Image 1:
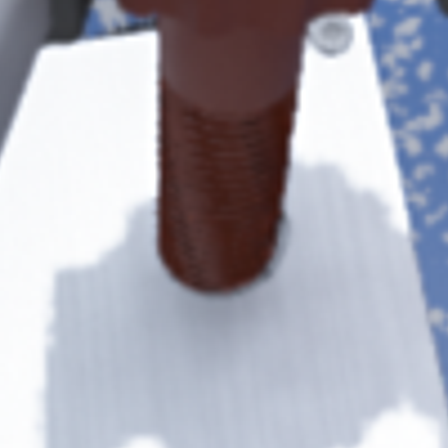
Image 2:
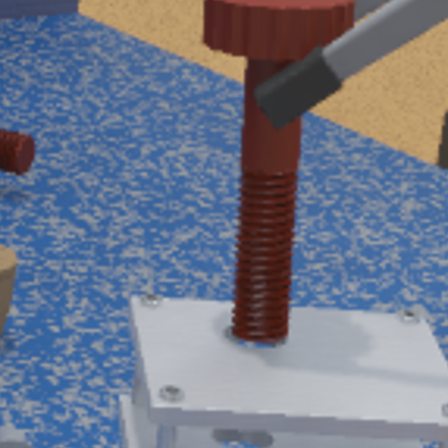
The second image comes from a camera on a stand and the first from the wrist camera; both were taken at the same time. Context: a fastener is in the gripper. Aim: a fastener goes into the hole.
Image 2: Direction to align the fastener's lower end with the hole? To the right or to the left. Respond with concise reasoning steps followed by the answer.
Bottom at [259, 334], hole at [255, 335]
Gap along the axis ≈ 0.8 mm
Pushed straight in, it lands at [259, 337]
Its miss has a component of 4.1 px to the right
Scale that way ≈ 3.73 px/mm
Offset = 4.1 / 3.73 = 1.1 mm
So: left
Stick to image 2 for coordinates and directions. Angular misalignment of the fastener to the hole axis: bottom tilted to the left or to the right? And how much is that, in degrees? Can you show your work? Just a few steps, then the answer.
Bottom at [259, 334]
50 mm back along its center line: [270, 151]
If it were straight, that would be at [282, 155]
The difference has a component of 12.9 px to the left
At about 3.85 px/mm, that's 12.9 / 3.85 = 3.4 mm
Its tail end leans asin(3.4 / 50) = 4° that way, so its bottom points to the right
So: right, 4 deg
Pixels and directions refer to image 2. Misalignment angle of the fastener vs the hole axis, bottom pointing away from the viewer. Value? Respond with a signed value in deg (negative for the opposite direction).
-3
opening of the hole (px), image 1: [223, 234]
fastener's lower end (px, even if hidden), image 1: [218, 240]
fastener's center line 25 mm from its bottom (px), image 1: [225, 147]
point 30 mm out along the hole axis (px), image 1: [218, 135]
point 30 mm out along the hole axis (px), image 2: [269, 230]
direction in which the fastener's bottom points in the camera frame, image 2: [-0.03, 0.93, 0.37]
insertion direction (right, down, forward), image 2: [-0.09, 0.90, 0.43]
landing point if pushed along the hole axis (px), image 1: [218, 242]
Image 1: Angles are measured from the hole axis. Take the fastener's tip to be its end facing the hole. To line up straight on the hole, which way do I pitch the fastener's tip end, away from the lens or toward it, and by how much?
Away from the lens, 4°
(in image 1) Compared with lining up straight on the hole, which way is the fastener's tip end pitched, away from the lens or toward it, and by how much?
Toward the lens, 4°
